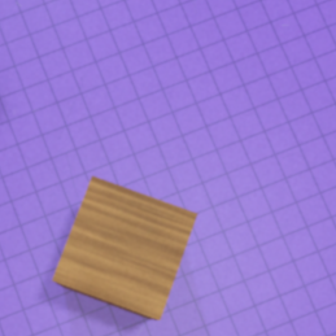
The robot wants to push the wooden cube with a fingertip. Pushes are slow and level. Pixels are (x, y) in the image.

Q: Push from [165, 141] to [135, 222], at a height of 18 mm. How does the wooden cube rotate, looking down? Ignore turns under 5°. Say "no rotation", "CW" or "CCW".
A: no rotation
